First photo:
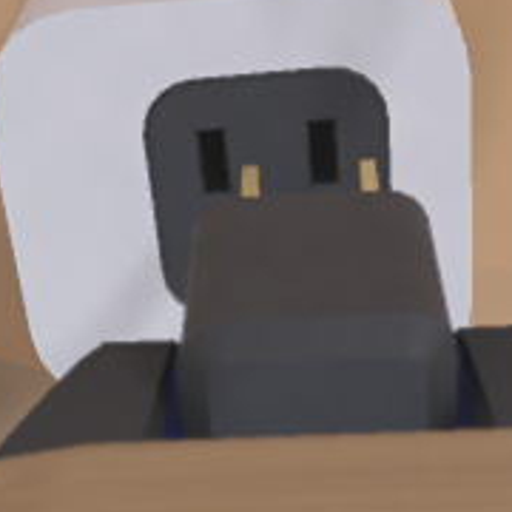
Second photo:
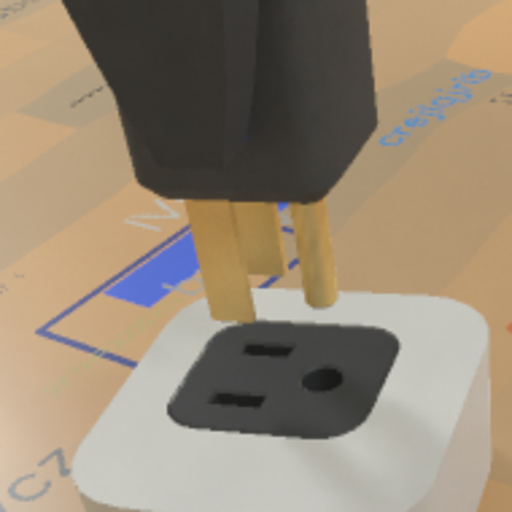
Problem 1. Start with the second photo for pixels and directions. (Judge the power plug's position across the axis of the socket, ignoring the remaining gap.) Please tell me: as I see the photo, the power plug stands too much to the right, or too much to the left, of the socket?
Too much to the right
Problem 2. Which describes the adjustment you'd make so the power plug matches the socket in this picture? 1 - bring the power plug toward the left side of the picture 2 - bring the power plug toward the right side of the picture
1
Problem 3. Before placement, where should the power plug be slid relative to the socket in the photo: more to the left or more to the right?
It should be slid more to the left.
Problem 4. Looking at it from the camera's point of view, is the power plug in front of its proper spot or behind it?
behind
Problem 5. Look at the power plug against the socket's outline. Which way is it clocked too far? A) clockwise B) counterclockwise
A
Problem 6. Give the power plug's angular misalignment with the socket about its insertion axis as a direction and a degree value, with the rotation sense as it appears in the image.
clockwise 2 deg
